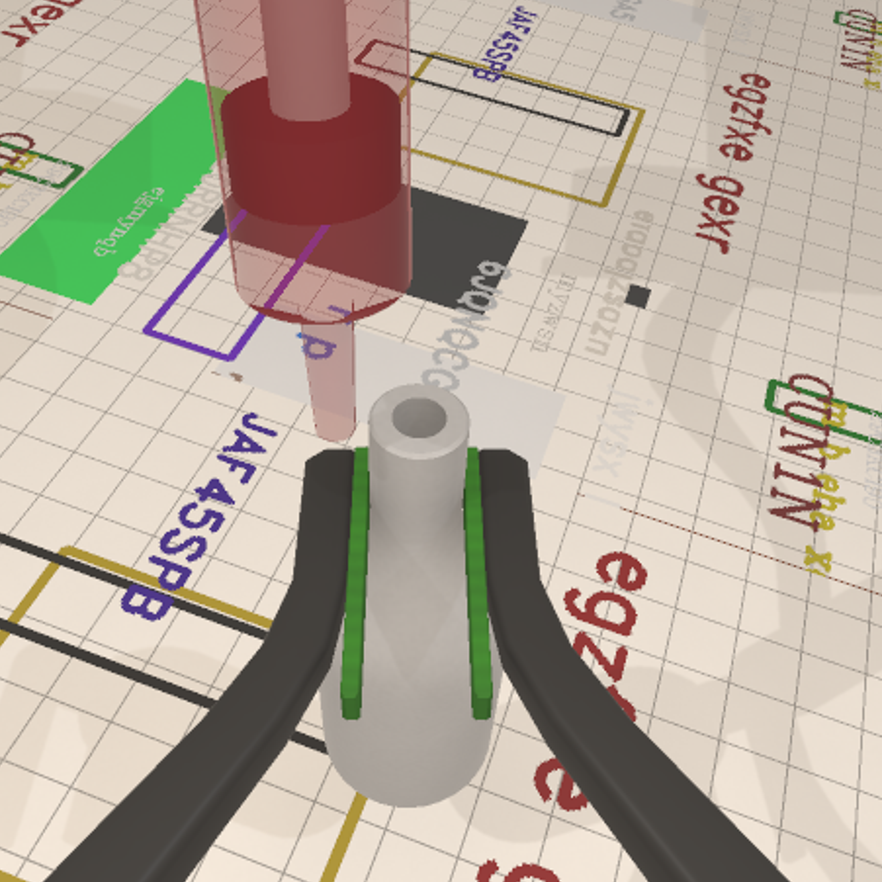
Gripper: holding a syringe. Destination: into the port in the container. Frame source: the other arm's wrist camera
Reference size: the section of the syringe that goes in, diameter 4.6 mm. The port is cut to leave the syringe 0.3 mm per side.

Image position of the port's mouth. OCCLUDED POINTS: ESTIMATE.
[419, 417]
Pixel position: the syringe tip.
[335, 428]
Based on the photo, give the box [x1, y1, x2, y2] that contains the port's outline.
[391, 397, 446, 438]
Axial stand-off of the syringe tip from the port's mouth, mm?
2.5 mm
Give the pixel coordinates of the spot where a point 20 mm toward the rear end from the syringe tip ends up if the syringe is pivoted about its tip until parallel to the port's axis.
[325, 254]
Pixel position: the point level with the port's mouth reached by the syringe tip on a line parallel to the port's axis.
[336, 446]
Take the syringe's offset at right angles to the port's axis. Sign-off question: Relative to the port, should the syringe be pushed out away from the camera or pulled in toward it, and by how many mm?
Out away from the camera, 3.6 mm
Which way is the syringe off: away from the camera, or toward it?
toward
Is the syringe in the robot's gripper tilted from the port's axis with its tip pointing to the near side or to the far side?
Near side
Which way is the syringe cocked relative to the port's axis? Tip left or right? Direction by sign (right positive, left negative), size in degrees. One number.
1
